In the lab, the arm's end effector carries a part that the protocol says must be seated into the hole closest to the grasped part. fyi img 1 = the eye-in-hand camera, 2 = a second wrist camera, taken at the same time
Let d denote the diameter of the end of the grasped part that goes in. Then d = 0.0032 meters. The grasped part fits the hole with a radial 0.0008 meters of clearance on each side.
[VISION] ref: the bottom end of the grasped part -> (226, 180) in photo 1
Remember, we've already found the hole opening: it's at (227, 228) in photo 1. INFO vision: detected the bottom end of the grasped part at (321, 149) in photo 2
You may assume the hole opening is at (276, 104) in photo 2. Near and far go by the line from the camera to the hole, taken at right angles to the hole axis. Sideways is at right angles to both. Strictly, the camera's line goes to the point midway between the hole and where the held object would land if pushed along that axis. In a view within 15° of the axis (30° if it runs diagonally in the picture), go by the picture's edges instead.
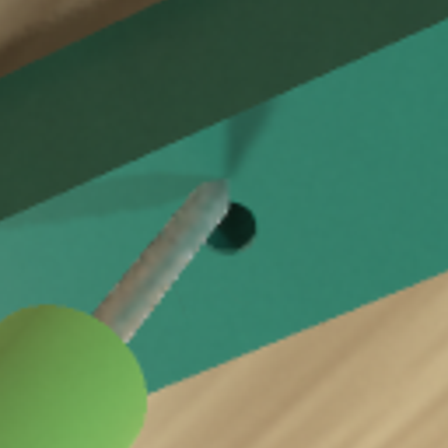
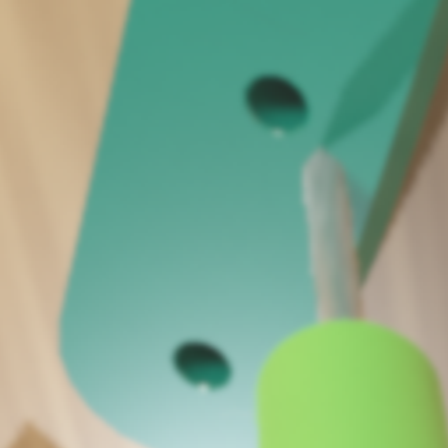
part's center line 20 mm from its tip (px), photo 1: (155, 270)
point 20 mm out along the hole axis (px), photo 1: (225, 362)
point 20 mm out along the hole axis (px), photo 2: (200, 223)
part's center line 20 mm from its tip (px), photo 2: (334, 259)
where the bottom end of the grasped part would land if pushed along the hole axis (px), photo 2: (322, 148)
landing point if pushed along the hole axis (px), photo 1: (226, 179)

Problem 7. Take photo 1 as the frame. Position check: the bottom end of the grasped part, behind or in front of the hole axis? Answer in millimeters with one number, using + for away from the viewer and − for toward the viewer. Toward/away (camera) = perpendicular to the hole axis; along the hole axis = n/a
-4.7

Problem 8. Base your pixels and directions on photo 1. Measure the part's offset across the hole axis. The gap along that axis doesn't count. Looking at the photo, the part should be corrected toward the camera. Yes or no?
No

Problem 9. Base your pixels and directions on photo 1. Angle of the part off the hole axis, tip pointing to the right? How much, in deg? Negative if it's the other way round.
15.3

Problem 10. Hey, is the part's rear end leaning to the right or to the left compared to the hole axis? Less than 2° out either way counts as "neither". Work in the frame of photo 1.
left

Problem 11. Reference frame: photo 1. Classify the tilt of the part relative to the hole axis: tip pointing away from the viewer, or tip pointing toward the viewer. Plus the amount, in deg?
9.2° away

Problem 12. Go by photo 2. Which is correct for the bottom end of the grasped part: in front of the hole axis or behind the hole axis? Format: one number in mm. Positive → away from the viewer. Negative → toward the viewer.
1.2

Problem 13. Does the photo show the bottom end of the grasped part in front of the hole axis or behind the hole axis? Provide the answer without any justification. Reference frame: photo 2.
behind

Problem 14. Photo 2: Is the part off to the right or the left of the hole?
It's off to the right.

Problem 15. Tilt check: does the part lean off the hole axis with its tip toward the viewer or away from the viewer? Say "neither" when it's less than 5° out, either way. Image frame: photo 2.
away

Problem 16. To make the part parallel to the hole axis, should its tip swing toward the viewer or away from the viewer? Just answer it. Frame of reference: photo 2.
toward
